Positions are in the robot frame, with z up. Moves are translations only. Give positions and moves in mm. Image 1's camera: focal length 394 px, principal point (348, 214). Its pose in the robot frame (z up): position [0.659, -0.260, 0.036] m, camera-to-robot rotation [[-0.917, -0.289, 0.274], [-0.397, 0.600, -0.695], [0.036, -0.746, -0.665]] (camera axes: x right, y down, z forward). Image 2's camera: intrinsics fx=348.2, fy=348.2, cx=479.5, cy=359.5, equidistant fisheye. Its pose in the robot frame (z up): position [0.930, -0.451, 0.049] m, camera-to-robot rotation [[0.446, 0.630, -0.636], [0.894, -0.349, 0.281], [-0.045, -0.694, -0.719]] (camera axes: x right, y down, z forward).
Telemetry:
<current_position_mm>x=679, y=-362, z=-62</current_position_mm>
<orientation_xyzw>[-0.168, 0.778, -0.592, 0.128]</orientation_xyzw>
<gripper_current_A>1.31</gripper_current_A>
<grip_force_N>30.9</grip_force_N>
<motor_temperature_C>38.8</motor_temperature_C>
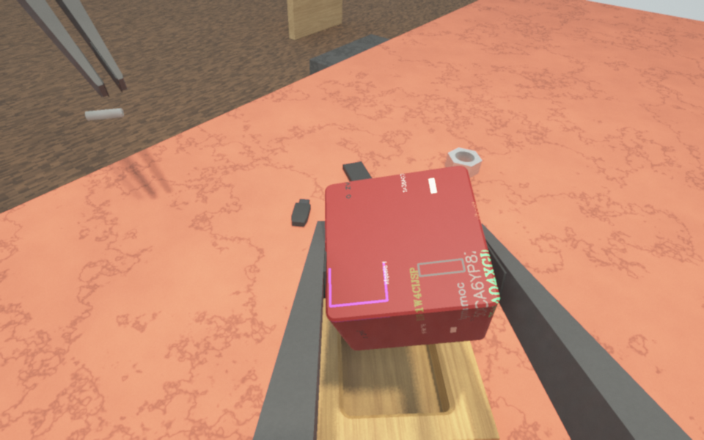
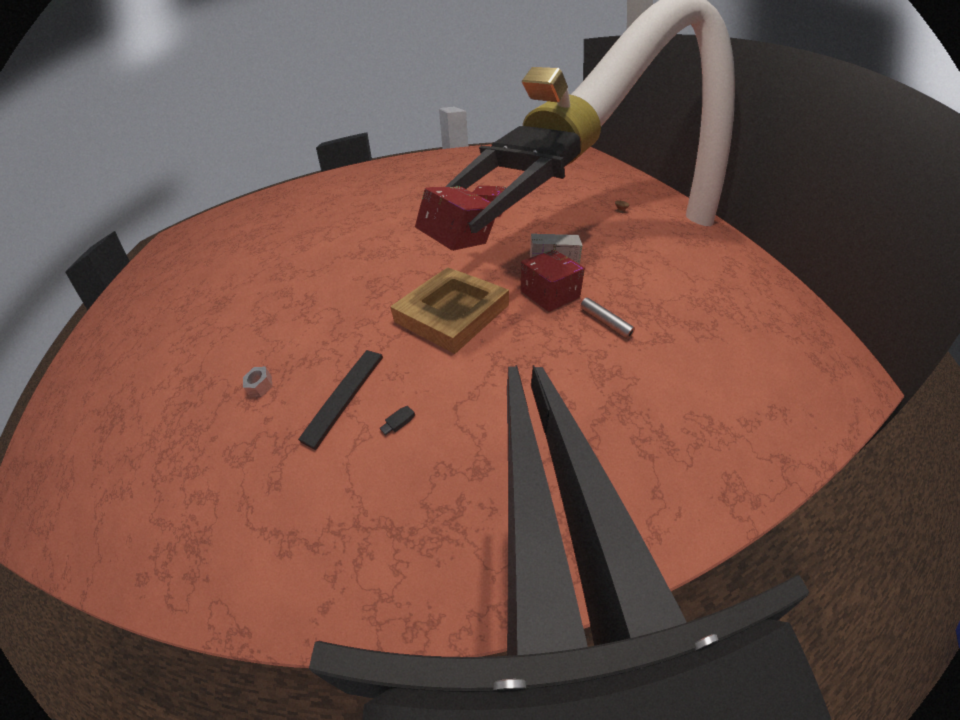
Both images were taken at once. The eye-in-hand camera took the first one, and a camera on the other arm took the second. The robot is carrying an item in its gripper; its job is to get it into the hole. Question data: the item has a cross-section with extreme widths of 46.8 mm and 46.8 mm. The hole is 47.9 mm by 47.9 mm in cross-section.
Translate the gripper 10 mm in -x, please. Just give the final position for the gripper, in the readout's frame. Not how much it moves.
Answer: x=669, y=-362, z=-62
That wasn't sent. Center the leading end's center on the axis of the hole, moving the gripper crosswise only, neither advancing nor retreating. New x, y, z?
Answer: x=679, y=-364, z=-62
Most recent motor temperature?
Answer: 38.8 C
